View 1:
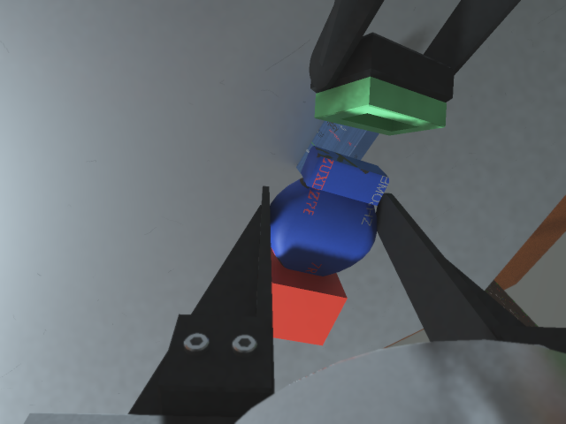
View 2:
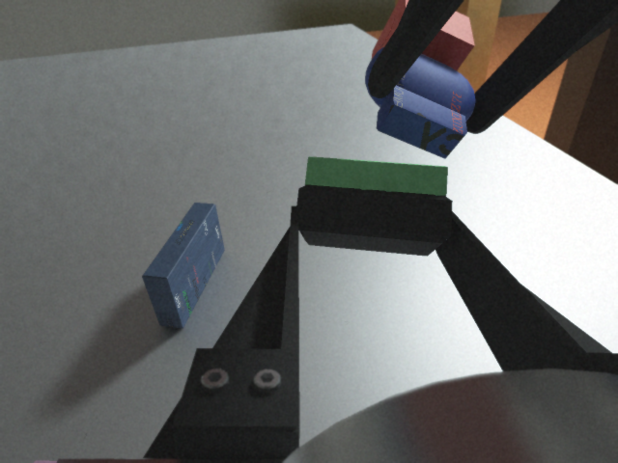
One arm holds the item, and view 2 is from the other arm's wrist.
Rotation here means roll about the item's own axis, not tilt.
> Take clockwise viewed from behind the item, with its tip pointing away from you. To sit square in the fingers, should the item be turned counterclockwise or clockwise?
Counterclockwise
